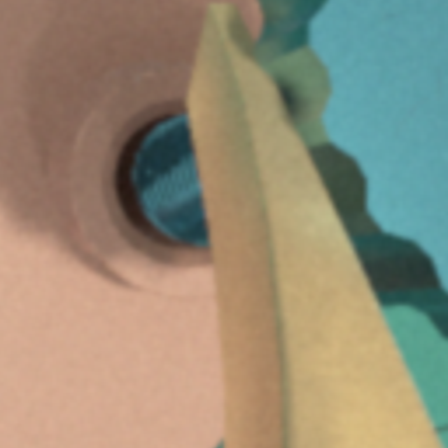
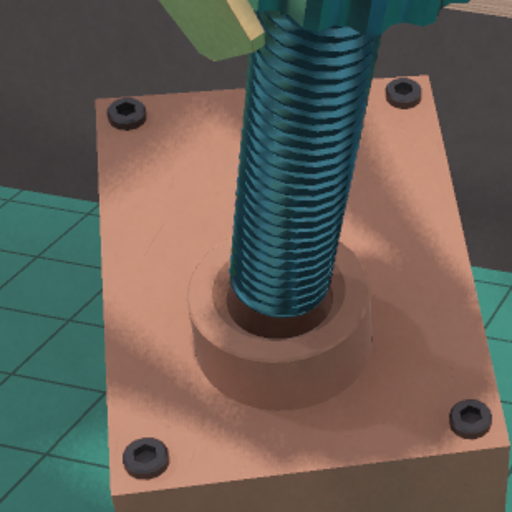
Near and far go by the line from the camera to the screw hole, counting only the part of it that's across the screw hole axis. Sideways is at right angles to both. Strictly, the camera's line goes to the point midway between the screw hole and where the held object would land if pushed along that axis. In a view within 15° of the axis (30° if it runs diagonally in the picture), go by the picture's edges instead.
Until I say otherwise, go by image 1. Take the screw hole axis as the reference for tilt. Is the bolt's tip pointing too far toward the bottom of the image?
Yes

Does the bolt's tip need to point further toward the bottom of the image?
No

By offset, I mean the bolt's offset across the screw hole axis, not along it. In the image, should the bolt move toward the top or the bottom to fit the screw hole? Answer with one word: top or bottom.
bottom

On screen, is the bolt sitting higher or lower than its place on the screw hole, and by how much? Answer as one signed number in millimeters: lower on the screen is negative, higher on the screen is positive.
+1 mm

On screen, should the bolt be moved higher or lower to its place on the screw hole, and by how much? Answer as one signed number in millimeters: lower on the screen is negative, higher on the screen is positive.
-1 mm
